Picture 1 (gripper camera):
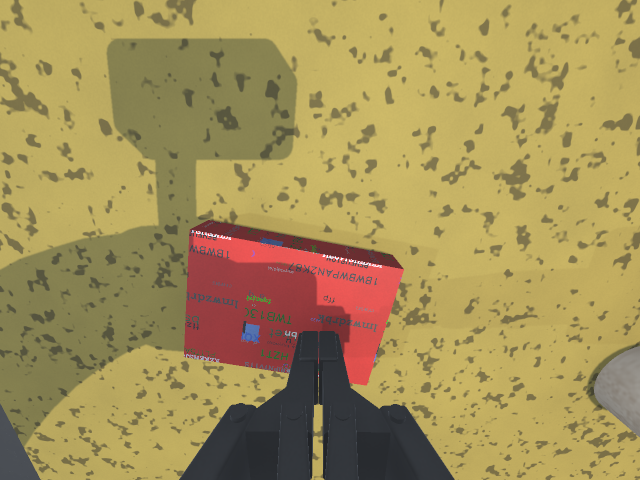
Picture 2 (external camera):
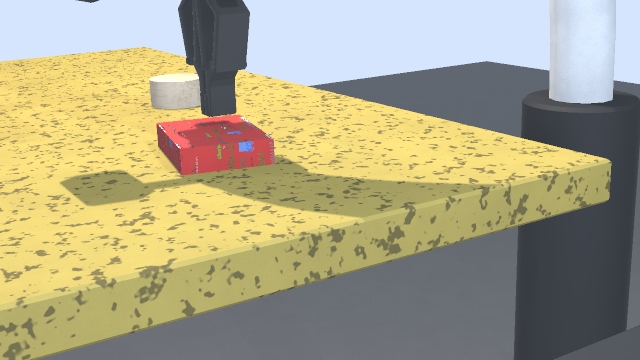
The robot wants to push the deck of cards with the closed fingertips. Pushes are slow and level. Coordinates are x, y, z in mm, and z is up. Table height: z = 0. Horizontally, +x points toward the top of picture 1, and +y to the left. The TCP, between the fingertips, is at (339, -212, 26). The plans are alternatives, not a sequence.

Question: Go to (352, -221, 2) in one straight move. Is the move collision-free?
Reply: No

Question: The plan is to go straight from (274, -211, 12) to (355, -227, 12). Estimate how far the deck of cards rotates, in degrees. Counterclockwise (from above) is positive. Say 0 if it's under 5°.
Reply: 44

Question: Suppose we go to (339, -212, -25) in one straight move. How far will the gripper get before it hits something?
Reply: About 9 mm

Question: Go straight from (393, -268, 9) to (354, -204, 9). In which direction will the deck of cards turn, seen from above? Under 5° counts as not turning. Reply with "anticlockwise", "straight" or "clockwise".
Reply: clockwise

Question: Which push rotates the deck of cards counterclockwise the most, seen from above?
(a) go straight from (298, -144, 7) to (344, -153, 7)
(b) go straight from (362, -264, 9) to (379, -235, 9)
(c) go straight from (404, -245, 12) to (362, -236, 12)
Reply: (b)

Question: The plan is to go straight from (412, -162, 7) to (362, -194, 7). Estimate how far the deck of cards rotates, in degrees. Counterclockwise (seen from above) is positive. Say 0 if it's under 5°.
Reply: 11

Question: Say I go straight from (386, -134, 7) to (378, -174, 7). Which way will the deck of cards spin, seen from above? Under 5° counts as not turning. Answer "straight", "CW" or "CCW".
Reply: CW

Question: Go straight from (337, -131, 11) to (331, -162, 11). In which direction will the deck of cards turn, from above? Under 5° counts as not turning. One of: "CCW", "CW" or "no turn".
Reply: CCW

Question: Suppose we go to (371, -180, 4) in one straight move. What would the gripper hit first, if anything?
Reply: The deck of cards
